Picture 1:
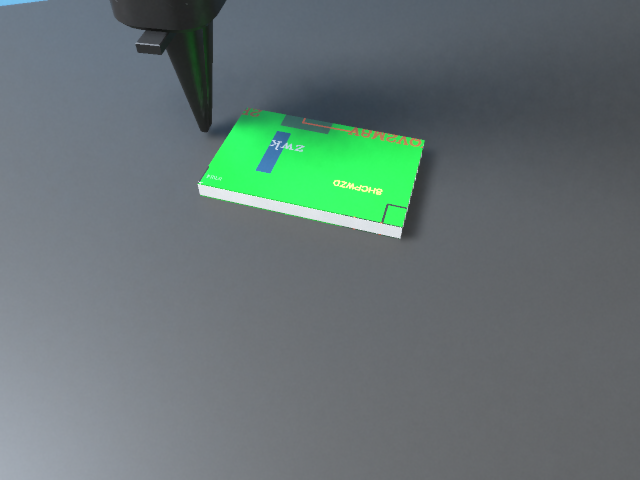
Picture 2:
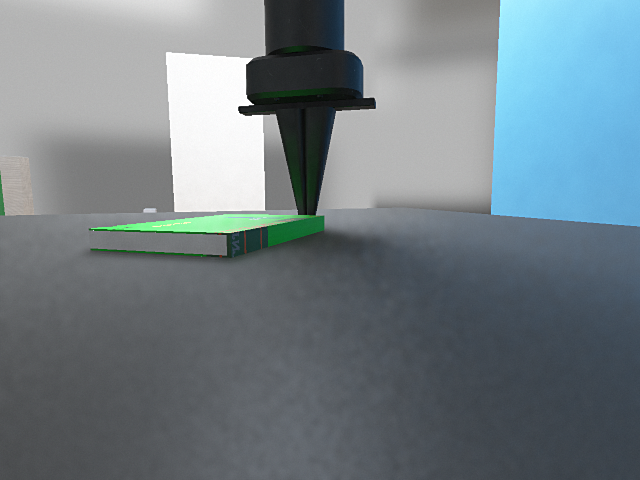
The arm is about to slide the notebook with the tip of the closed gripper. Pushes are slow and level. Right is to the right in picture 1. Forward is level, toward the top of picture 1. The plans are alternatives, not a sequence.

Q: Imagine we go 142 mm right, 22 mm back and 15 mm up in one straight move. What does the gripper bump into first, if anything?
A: The notebook

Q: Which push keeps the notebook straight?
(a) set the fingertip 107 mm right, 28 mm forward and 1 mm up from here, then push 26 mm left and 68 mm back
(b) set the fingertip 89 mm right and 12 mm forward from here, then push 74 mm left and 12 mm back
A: (a)

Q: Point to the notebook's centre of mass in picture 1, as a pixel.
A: (315, 167)

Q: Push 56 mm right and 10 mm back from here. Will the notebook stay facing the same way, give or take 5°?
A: No.

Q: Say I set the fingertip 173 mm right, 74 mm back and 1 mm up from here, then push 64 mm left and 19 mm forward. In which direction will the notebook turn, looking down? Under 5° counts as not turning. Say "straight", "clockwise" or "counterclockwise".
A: straight

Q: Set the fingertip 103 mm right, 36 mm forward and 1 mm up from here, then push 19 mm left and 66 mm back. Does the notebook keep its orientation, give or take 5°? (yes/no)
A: yes

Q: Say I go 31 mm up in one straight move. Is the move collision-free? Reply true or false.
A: true

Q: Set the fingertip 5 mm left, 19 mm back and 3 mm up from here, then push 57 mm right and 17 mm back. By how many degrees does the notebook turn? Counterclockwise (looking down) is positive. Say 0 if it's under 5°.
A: 0

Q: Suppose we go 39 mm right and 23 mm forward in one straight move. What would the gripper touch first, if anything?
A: The notebook

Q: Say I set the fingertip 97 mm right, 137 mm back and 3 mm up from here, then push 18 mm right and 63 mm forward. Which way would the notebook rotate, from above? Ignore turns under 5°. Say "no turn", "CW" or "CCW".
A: CCW

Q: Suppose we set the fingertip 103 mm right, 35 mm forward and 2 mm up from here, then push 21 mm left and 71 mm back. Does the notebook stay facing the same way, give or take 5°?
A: Yes.

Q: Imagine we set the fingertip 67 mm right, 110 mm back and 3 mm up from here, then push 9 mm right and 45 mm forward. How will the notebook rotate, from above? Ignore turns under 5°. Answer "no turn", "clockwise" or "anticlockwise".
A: no turn

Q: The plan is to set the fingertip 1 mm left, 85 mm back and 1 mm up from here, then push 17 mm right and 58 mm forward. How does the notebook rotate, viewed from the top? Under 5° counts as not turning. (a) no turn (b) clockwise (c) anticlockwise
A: b

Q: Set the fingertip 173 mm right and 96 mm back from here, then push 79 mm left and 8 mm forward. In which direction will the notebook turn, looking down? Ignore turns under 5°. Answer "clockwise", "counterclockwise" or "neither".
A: clockwise

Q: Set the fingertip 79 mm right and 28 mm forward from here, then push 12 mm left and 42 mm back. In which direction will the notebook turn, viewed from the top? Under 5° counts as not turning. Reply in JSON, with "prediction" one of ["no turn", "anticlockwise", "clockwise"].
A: {"prediction": "anticlockwise"}
